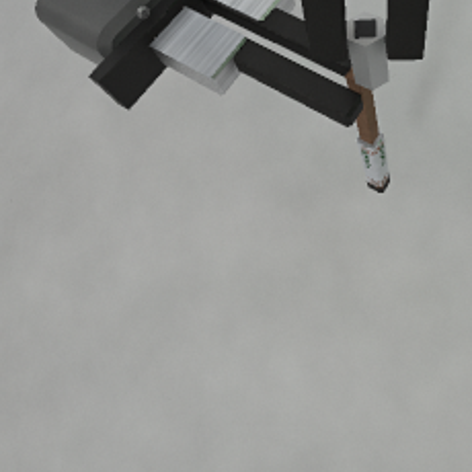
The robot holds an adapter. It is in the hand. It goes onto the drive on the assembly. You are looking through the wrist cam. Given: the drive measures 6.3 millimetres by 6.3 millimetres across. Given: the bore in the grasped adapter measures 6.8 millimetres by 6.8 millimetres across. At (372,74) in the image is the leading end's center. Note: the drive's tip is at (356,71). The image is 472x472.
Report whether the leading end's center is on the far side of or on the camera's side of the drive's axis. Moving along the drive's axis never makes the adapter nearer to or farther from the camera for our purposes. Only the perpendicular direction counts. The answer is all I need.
Camera's side
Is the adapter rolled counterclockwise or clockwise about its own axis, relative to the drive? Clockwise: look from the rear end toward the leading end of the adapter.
Counterclockwise
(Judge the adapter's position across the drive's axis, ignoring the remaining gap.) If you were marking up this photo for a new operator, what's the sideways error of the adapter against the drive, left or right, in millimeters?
Right, 4.9 mm
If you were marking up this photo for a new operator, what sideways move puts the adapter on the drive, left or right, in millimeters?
Left, 4.9 mm
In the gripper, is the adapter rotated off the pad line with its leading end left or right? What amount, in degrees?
4 degrees right
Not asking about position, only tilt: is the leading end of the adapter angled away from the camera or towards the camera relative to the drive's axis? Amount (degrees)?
0 degrees
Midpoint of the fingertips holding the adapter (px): (367,53)
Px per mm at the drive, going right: 2.9
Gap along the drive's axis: 2.5 mm
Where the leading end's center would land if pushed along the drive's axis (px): (372,78)
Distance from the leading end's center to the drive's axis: 6.2 mm
